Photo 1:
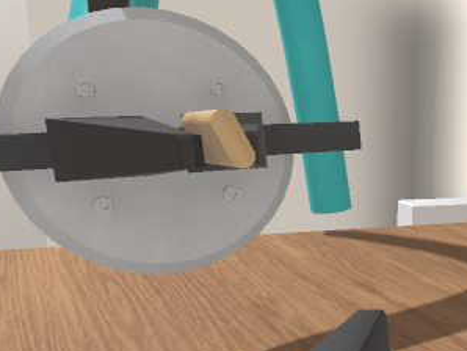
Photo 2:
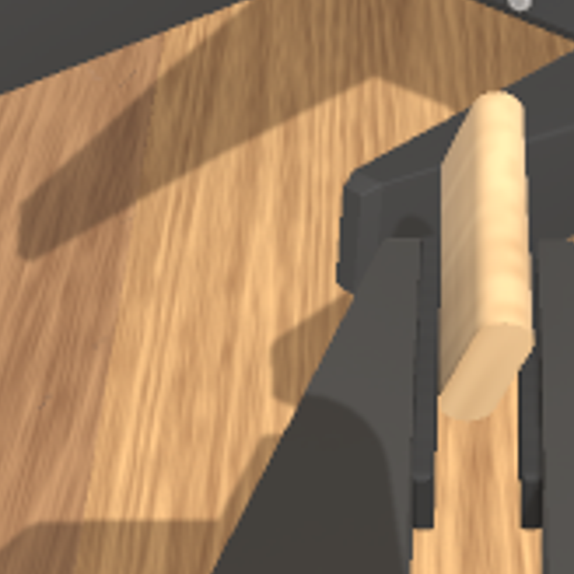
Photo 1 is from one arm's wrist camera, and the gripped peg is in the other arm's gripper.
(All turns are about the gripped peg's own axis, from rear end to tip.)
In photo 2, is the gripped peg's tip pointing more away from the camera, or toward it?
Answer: away

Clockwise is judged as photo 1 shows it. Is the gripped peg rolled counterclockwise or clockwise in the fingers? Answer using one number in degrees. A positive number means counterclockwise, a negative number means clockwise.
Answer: 22

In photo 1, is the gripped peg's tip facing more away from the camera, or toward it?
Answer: toward
